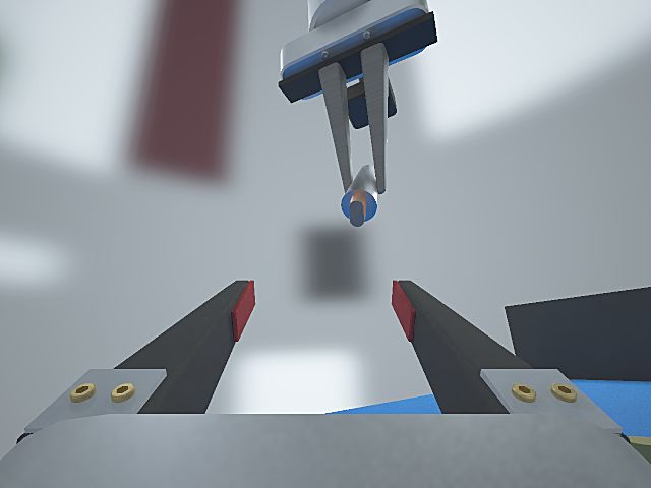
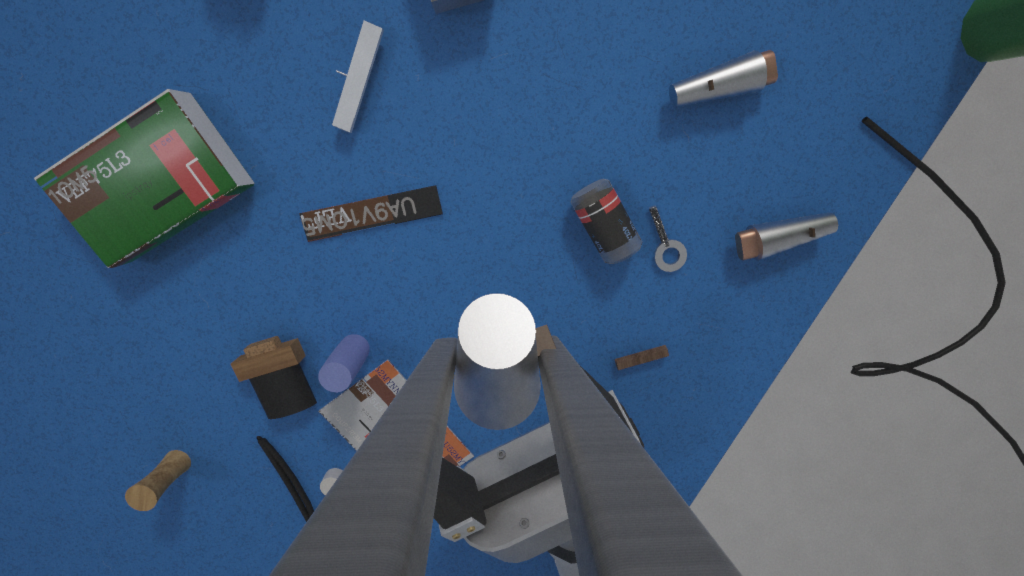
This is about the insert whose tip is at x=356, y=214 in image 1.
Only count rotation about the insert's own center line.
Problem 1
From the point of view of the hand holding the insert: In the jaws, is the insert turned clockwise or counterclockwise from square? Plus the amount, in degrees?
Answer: counterclockwise, 17 degrees
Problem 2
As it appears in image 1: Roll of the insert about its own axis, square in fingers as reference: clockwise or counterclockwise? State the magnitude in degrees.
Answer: clockwise, 17 degrees
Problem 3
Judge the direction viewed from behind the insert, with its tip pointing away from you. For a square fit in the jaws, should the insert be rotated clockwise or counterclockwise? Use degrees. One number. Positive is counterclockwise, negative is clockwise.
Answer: -17
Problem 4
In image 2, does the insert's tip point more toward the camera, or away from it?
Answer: away
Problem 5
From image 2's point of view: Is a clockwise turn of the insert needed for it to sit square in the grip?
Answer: yes
